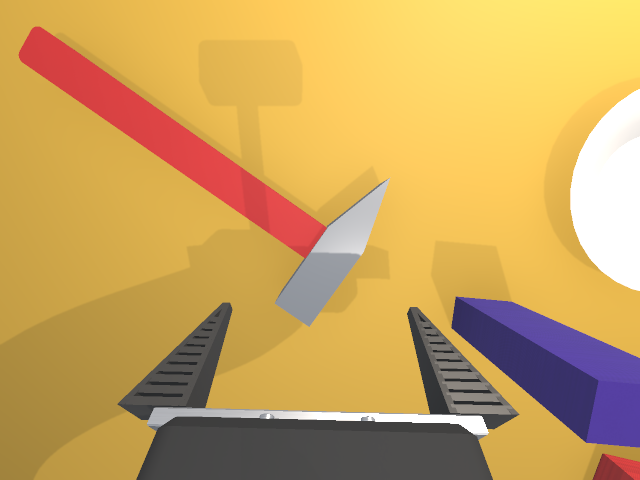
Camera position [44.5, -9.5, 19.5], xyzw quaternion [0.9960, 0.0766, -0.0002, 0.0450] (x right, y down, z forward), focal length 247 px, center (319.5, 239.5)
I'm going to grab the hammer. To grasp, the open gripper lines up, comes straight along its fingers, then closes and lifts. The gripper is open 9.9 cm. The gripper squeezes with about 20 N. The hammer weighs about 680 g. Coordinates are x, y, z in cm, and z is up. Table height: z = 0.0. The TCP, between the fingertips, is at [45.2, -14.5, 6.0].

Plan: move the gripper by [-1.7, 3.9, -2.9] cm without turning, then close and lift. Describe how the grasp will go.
The fingers miss it, and close on air.

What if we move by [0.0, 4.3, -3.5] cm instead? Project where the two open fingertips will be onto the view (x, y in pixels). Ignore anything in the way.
[257, 228] and [401, 231]

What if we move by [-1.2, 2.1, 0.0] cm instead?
[213, 265] and [393, 269]

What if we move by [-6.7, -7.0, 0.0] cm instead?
[103, 403] and [272, 407]

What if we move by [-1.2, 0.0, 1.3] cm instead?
[198, 311] and [393, 316]

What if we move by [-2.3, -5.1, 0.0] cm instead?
[180, 385] and [352, 389]

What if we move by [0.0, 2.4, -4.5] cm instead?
[257, 253] and [393, 256]
